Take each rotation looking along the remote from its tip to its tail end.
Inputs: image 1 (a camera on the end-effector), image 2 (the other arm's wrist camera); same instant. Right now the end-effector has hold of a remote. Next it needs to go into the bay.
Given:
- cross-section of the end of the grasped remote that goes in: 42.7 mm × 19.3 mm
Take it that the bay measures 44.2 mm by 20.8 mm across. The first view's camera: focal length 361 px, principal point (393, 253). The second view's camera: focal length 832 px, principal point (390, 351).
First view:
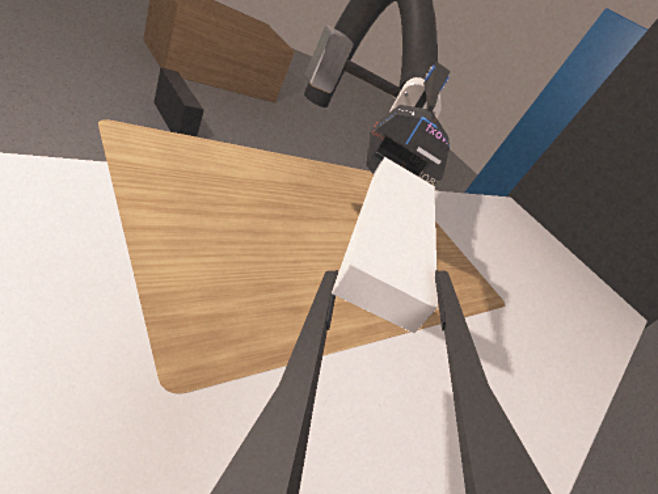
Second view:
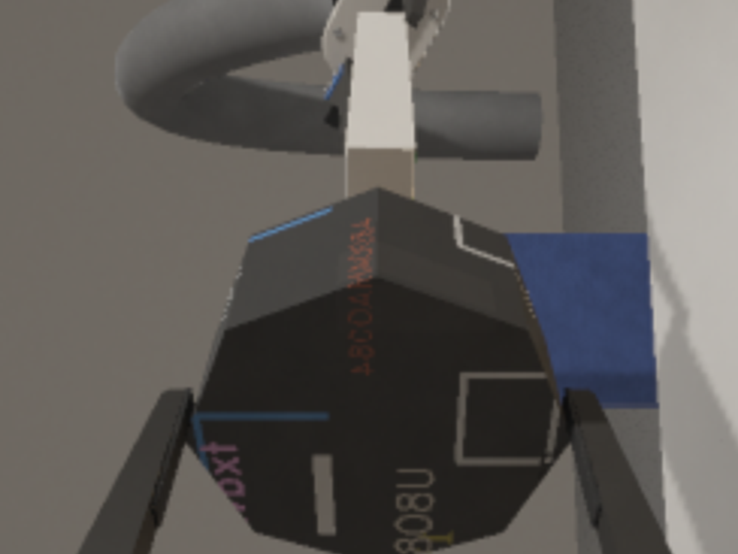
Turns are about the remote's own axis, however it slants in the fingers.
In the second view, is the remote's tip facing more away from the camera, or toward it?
Toward
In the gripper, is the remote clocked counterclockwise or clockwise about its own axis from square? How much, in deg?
Counterclockwise, 30°
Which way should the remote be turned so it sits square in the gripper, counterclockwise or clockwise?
Clockwise
